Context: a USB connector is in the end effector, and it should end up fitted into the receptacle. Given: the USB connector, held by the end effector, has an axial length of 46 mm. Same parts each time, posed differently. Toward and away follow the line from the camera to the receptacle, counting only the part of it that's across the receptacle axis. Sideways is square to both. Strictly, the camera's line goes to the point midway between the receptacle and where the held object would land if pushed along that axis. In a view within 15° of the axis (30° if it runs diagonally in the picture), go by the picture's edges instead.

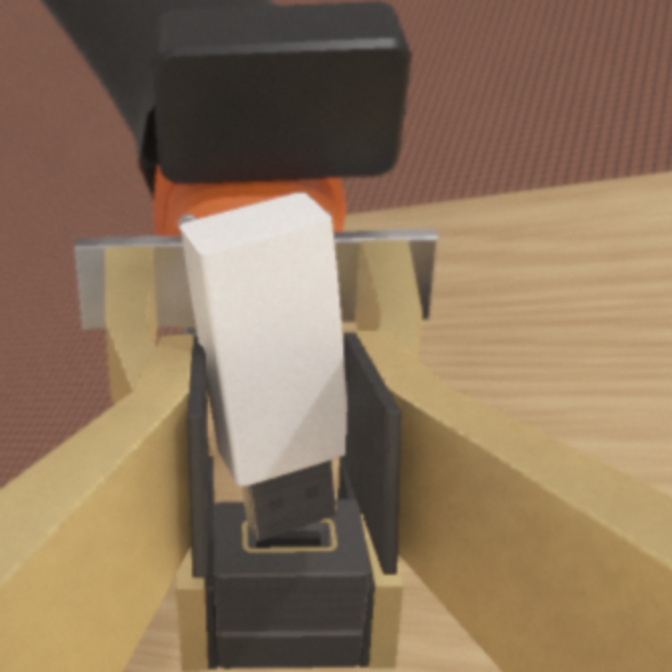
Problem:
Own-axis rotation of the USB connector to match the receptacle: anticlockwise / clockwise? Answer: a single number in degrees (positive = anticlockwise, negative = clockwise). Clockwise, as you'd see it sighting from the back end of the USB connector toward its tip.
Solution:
-17

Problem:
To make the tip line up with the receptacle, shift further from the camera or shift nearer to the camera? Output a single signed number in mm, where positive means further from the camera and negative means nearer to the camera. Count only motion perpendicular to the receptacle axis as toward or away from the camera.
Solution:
5.9

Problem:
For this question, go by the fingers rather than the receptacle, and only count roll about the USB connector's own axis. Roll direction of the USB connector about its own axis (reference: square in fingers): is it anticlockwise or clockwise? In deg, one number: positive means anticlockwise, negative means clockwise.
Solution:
17

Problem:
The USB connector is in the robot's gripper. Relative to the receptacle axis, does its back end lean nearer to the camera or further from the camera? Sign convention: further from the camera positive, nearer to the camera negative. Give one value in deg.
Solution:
5

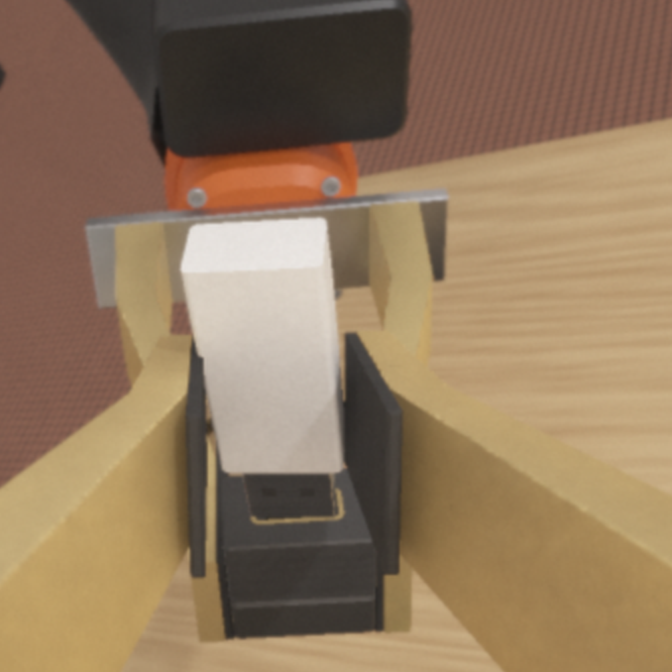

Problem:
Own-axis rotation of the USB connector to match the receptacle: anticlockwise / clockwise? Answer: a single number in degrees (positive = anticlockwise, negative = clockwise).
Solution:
8

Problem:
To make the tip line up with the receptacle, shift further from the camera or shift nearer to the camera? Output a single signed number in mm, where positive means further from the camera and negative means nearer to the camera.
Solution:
6.7

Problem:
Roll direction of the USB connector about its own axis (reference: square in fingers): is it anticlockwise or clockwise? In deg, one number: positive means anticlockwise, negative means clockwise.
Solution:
-8

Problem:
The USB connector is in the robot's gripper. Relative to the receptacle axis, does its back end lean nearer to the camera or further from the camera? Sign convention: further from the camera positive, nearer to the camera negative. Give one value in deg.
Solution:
-2

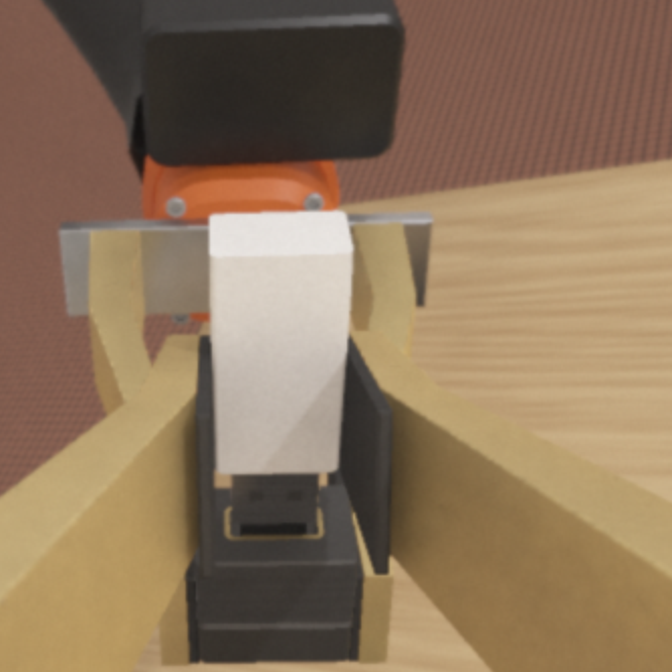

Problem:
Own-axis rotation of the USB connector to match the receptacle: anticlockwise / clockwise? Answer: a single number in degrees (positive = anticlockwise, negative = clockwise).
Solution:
0

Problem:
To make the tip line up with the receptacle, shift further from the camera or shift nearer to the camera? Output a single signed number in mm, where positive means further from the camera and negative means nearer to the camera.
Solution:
0.0

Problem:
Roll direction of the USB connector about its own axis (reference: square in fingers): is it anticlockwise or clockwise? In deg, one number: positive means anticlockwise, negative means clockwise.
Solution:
0

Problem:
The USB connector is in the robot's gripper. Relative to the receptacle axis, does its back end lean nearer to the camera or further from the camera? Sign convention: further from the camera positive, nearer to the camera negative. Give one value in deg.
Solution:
0

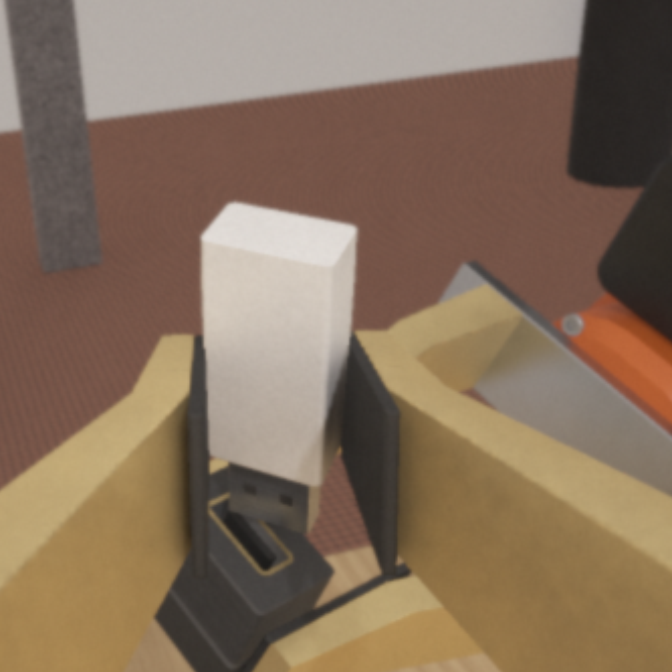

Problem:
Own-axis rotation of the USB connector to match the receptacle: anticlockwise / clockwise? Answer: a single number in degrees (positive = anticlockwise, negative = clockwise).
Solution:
-27

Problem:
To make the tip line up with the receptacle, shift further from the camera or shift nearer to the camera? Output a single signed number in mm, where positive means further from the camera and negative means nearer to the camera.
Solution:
-3.3

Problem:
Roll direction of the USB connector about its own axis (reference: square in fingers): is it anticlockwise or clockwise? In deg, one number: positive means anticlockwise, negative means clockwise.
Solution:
-24

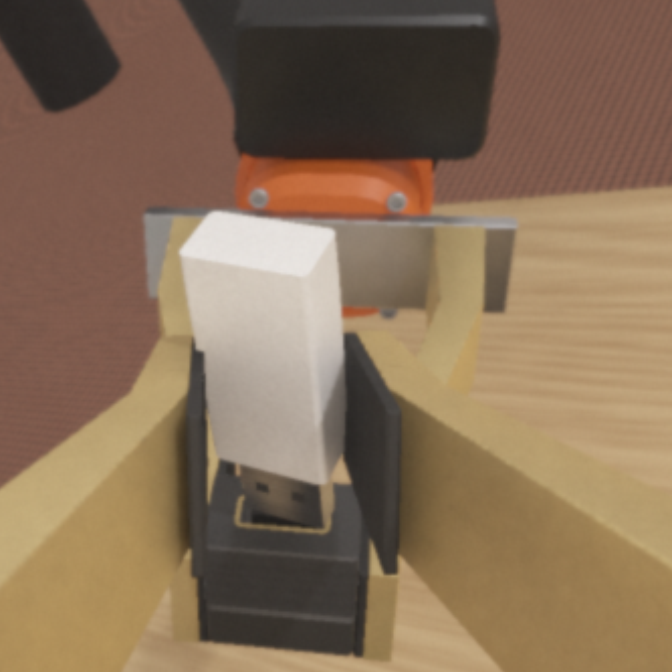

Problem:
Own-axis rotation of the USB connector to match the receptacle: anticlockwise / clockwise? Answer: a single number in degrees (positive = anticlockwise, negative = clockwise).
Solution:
18

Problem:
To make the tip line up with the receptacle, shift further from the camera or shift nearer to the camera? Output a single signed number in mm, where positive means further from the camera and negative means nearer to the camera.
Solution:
2.9

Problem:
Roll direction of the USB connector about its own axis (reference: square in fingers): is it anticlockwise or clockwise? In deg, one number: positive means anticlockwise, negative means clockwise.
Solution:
-26

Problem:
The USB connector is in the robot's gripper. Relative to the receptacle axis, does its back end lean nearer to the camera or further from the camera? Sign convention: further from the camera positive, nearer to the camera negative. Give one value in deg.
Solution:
-2

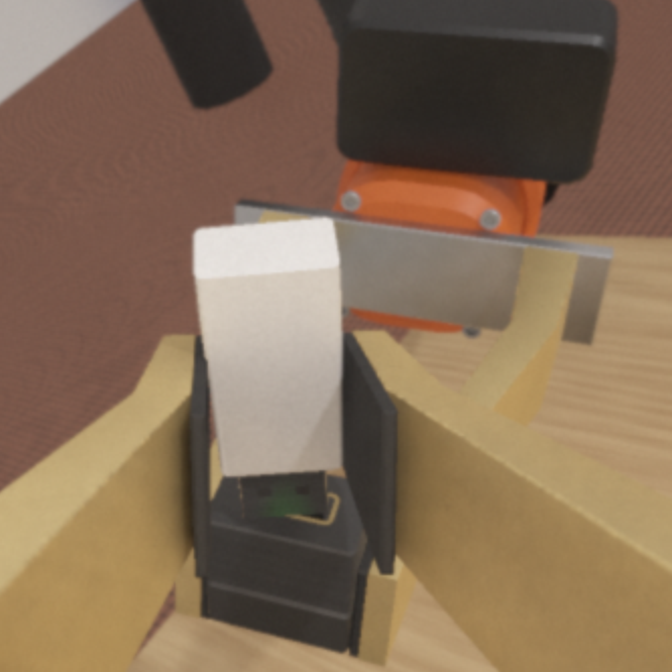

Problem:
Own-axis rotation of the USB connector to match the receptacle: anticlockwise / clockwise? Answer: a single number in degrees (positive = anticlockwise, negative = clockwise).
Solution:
-19

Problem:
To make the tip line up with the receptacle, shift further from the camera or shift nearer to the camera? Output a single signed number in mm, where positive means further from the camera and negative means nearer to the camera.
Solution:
4.1

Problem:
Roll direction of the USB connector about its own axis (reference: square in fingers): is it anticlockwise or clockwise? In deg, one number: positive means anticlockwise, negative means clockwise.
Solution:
0

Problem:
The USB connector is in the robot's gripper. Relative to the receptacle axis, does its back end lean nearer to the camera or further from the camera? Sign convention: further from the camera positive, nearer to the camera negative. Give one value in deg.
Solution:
-6

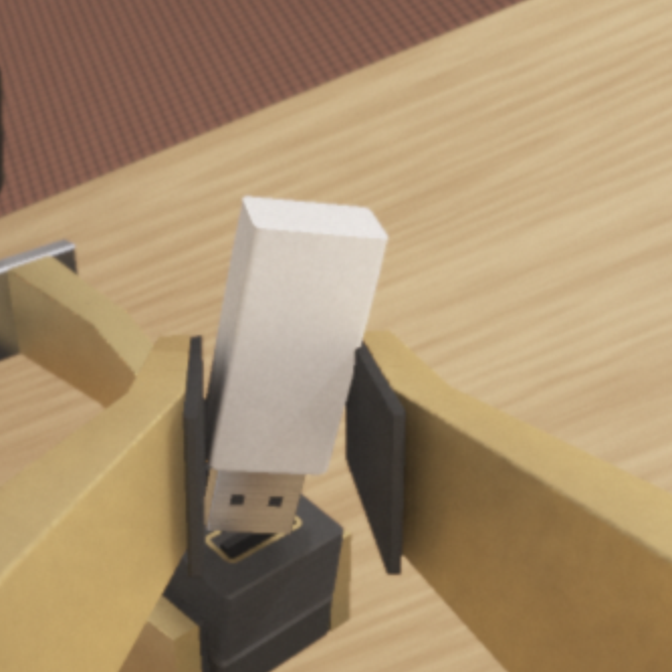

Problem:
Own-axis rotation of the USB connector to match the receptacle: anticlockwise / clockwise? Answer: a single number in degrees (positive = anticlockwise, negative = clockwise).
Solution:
32

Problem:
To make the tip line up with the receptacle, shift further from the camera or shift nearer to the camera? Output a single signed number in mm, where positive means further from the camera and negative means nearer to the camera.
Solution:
2.0

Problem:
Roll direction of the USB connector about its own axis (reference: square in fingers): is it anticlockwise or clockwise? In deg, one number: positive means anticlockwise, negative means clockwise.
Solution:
8

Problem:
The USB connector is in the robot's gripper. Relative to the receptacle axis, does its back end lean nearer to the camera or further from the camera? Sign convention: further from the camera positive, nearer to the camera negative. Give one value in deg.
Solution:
6

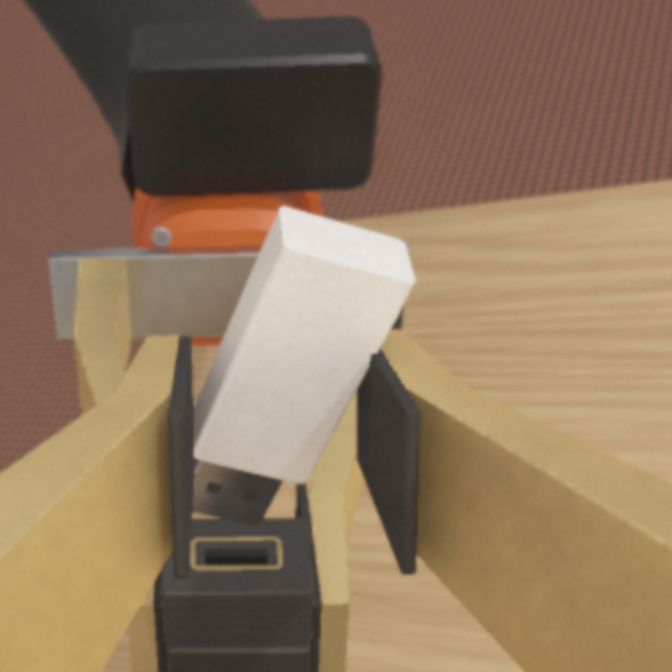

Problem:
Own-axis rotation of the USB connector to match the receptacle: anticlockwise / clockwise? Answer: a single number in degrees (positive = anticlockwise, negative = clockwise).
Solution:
0

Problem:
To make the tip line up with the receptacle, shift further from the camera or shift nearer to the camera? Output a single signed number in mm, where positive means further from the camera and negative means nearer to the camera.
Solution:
3.4

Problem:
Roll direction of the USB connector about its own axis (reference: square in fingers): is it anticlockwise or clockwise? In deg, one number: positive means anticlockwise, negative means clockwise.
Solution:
0

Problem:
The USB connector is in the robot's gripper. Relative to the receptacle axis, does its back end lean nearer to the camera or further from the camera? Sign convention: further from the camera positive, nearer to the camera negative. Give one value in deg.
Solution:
0
